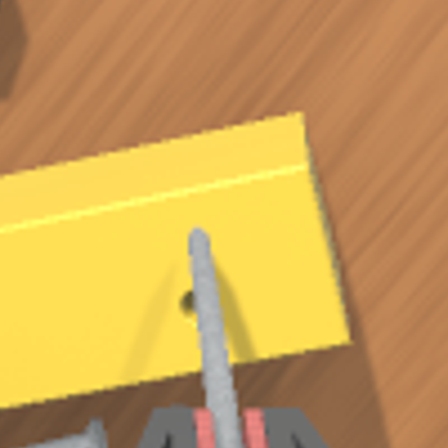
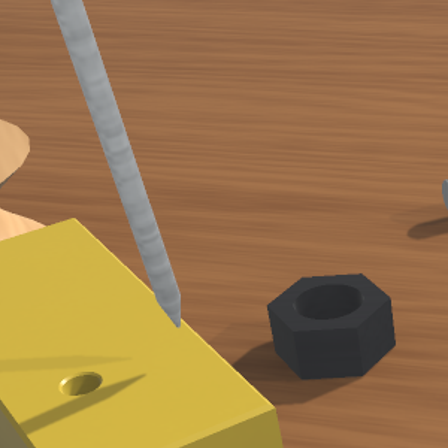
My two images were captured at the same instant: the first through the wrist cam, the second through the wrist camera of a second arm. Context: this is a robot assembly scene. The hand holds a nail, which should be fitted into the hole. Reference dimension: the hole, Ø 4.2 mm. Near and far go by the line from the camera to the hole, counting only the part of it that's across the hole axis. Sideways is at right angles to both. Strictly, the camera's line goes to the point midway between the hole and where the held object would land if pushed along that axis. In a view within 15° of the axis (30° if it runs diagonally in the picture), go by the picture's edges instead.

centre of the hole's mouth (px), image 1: (197, 306)
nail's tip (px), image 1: (196, 226)
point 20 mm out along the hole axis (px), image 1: (186, 382)
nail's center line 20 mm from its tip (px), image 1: (207, 307)
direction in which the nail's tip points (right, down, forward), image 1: [-0.02, -0.18, 0.98]
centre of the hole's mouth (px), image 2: (80, 383)
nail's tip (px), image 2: (178, 326)
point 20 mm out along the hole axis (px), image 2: (26, 211)
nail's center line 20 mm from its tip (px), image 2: (122, 162)
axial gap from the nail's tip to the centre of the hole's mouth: 4.0 mm
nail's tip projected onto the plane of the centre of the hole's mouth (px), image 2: (186, 358)
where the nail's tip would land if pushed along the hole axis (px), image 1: (198, 215)
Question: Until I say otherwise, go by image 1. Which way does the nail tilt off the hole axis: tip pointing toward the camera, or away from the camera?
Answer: toward
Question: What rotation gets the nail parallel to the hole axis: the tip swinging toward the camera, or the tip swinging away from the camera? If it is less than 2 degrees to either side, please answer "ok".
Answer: away
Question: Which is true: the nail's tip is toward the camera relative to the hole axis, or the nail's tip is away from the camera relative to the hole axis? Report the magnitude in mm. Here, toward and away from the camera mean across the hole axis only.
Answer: 11.4 mm toward
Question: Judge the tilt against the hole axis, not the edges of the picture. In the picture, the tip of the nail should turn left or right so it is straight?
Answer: right
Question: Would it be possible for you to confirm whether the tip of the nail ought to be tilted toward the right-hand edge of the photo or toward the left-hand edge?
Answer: It ought to be tilted toward the right-hand edge.
